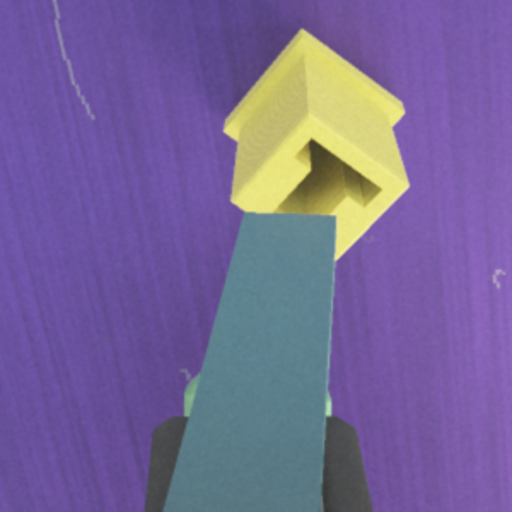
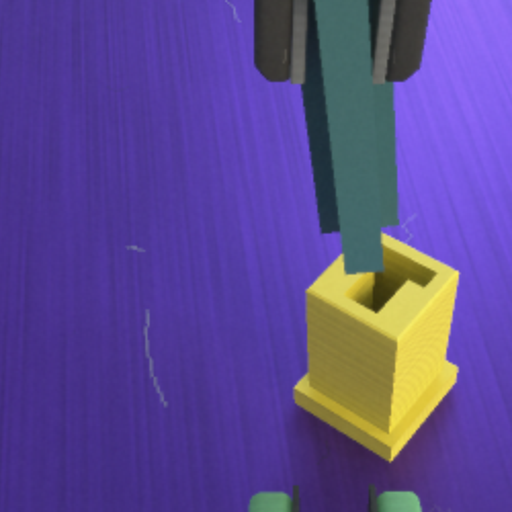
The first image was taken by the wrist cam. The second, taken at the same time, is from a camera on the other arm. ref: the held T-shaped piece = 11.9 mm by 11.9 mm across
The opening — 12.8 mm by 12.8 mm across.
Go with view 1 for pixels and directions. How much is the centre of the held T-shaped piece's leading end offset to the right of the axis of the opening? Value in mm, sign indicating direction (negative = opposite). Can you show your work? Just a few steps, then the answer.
Tip at (290, 253), opening at (318, 194)
Gap along the axis ≈ 11.5 mm
Pushed straight in, it lands at (290, 211)
Its miss has a component of 28.7 px to the left
Scale that way ≈ 7.07 px/mm
Offset = 28.7 / 7.07 = 4.1 mm
Answer: -4.1
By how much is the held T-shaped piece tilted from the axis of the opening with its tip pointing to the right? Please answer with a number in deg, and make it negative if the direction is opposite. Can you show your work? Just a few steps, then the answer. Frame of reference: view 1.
Tip at (290, 253)
30 mm back along its center line: (267, 407)
If it were straight, that would be at (293, 410)
The difference has a component of 25.7 px to the left
At about 10.1 px/mm, that's 25.7 / 10.1 = 2.5 mm
Its rear end leans asin(2.5 / 30) = 5° that way, so its tip points to the right
Answer: +5
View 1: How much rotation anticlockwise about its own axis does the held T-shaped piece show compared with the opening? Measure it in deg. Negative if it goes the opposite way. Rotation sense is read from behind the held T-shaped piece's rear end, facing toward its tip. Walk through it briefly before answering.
Across its tip, its midline runs from (246, 250) to (336, 255)
Matched to the opening, that would run from (255, 226) to (326, 279)
So it's rolled about 40° anticlockwise
Answer: +40
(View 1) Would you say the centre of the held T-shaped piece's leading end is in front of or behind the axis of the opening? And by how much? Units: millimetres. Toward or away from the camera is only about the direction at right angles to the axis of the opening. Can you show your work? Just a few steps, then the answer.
View 1: tip at (290, 253), opening at (318, 194)
View 2: tip at (361, 243), opening at (382, 279)
Let g be the gap along the axis, d the offset away from view 1's camera, and s the offset to the right in view 1
s ≈ -4.1 mm
In view 1 it looks 7.5 mm out along the axis: 0.46 g + 0.89 d + 0.03 s = 7.5
In view 2 it looks 5.2 mm out along the axis: 0.66 g - 0.74 d + 0.12 s = 5.2
Solving: g = 11.5 mm, d = 2.6 mm
Answer: 2.6 mm behind
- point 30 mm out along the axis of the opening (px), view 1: (328, 319)
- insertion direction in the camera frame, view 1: [0.15, -0.36, 0.92]
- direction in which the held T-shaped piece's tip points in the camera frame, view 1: [0.24, -0.35, 0.90]
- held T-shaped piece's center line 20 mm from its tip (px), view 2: (352, 138)
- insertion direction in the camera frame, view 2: [0.04, 0.57, 0.82]
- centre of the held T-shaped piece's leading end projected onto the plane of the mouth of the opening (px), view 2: (359, 293)
